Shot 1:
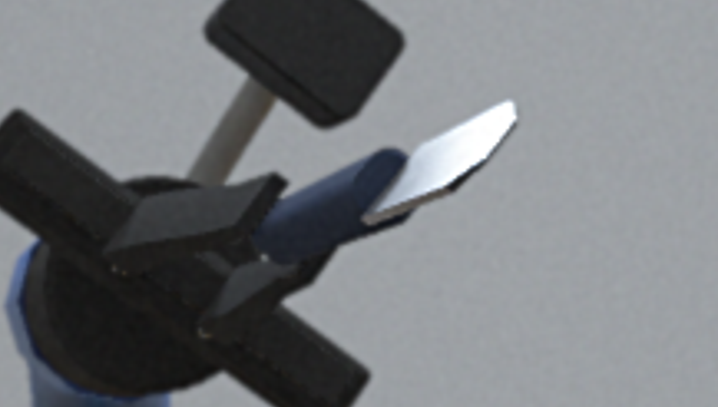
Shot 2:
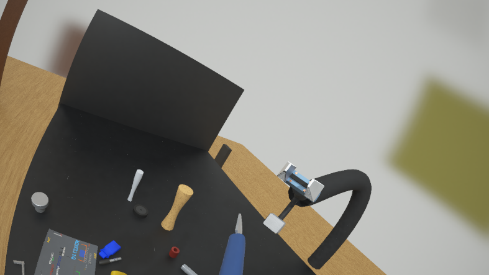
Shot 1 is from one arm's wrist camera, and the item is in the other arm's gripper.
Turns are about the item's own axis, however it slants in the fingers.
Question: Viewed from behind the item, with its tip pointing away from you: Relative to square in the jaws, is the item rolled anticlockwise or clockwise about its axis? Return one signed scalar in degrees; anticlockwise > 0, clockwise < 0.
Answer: 4.0
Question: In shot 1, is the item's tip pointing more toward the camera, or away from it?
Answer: toward
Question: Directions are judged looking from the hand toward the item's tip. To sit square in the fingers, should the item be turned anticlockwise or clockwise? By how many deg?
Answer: clockwise, 4.0 degrees
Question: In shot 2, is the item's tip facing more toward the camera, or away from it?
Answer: away
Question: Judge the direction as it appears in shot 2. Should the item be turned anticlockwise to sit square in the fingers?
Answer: no
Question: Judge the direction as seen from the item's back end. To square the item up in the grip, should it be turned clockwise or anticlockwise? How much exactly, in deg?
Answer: clockwise, 4.0 degrees
